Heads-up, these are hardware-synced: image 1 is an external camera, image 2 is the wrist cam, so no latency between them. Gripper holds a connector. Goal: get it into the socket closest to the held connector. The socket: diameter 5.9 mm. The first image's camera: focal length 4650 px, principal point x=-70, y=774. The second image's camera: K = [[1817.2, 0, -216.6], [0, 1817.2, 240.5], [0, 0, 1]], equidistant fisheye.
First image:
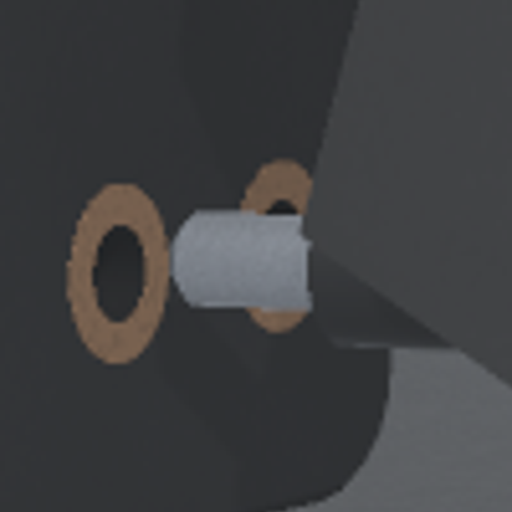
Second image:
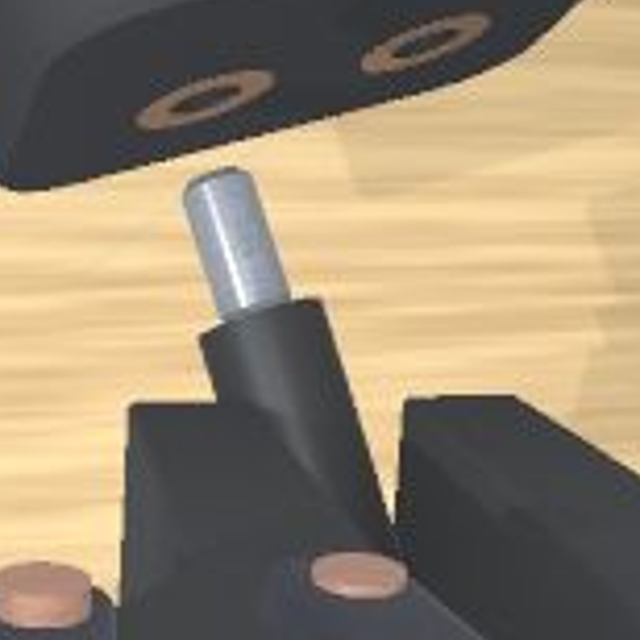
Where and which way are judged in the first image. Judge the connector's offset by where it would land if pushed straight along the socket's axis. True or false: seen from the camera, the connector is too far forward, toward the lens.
True
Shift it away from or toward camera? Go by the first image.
Away
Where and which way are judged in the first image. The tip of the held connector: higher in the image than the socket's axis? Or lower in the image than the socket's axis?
Higher
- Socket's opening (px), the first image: x=119, y=273
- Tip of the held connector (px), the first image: x=188, y=258
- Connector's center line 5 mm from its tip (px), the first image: x=260, y=261
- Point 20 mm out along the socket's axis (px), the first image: x=409, y=287
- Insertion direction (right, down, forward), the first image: [-0.81, -0.10, 0.57]
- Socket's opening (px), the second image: x=205, y=99
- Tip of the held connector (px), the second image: x=212, y=176
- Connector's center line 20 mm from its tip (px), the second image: x=296, y=438
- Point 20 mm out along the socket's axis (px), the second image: x=288, y=355
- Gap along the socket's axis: 6.0 mm
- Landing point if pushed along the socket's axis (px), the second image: x=187, y=100
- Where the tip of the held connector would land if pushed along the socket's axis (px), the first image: x=103, y=254
